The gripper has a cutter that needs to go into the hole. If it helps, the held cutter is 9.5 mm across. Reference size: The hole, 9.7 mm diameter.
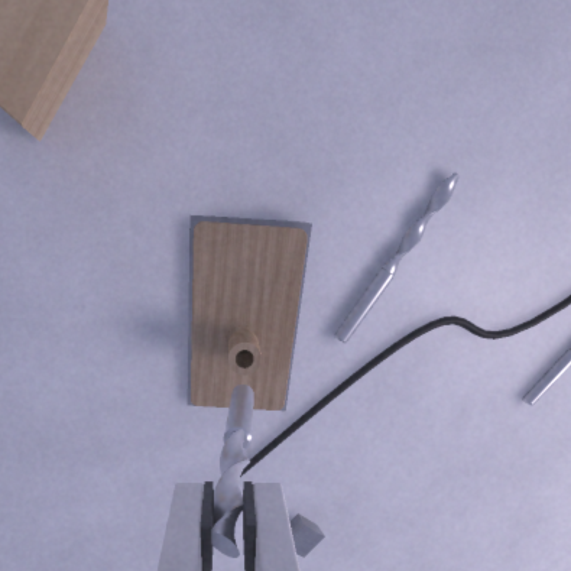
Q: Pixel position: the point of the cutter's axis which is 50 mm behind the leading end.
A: (236, 446)
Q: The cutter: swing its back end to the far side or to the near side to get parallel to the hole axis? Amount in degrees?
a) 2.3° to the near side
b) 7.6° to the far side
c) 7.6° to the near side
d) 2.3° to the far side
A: d
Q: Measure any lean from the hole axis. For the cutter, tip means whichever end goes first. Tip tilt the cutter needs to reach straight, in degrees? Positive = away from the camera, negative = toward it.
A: -2.3°
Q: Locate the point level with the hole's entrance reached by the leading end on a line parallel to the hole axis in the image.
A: (240, 358)
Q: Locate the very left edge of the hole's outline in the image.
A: (235, 360)
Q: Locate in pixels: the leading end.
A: (242, 394)
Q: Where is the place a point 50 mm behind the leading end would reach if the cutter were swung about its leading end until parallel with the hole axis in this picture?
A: (247, 451)
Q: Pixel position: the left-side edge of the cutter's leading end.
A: (234, 394)
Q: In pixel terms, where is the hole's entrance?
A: (244, 359)
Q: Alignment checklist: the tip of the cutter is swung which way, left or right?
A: right
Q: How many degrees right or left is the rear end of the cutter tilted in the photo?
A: 3.8° left.
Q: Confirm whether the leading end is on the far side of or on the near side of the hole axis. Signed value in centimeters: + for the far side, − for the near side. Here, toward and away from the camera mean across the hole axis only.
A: -0.04
